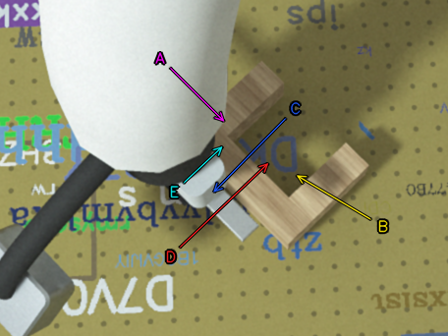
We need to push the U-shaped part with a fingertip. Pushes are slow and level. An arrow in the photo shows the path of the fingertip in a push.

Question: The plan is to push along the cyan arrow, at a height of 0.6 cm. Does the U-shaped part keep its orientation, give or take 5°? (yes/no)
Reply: no
